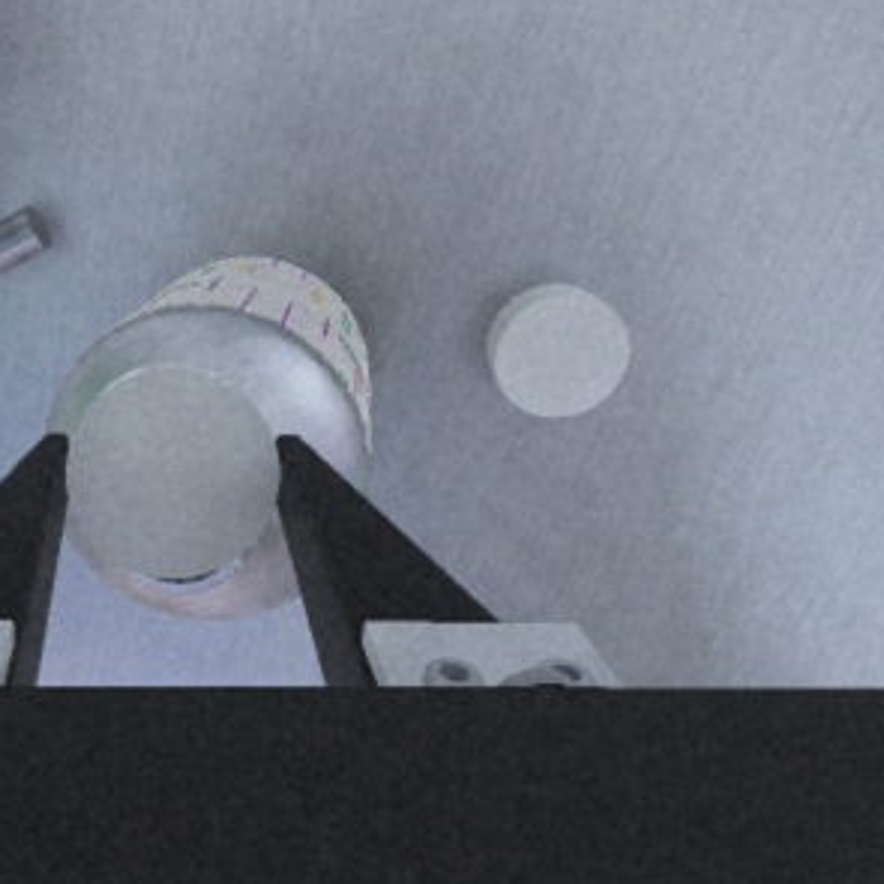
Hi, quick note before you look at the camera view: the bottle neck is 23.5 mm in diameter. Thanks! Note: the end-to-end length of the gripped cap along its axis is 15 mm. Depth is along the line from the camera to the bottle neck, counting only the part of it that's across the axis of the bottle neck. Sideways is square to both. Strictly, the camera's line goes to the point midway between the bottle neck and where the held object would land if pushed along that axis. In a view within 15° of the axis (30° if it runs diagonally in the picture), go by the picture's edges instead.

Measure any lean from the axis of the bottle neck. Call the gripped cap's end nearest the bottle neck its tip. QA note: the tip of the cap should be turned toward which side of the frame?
Right
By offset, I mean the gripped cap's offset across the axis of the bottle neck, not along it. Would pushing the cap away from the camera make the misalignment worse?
No
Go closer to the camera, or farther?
Farther.
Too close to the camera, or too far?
Too close.
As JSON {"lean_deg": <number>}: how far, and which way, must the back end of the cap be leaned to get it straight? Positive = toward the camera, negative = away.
{"lean_deg": -16}
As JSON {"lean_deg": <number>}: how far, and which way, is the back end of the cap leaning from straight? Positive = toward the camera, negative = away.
{"lean_deg": 16}
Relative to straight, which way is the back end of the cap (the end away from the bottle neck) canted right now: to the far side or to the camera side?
Camera side
